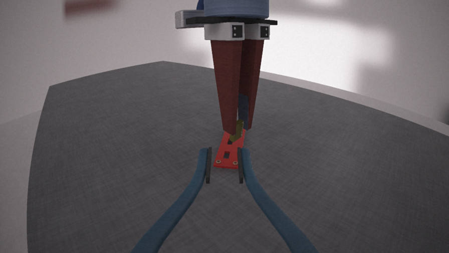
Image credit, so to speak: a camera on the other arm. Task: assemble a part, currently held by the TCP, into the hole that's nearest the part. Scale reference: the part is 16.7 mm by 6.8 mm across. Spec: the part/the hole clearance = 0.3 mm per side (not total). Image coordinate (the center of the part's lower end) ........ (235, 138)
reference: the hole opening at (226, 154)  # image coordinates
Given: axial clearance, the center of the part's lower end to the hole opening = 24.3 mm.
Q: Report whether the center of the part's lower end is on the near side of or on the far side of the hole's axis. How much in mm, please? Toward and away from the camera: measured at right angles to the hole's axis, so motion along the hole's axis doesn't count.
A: Can't tell exactly from this view: somewhere between 7.0 mm to the near side and 4.0 mm to the far side. I'd look again from closer, or from another side.
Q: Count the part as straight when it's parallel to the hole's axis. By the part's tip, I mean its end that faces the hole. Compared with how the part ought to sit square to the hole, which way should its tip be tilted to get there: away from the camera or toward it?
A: Toward it
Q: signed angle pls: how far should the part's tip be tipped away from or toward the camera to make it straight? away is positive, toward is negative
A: -11°
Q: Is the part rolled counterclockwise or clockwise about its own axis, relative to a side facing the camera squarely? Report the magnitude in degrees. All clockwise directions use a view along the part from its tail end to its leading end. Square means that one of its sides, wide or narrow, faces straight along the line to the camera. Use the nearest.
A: Unclear from this view: somewhere between 44° clockwise and 10° clockwise. I'd look again from closer, or from another side.
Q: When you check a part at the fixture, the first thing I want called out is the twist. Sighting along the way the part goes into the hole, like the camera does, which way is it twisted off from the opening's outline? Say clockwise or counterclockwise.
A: clockwise
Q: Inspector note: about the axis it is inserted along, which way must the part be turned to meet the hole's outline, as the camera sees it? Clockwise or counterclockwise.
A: counterclockwise
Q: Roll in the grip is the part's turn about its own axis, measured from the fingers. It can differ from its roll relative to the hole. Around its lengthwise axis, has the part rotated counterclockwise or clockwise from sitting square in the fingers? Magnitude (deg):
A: Hard to tell from this view: probably between 6° counterclockwise and 40° counterclockwise. A closer look or another angle would help.
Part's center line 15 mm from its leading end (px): (236, 128)
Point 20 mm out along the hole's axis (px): (226, 141)
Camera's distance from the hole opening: 27.6 cm
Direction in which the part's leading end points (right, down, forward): [-0.06, 0.81, 0.59]
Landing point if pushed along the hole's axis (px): (235, 154)
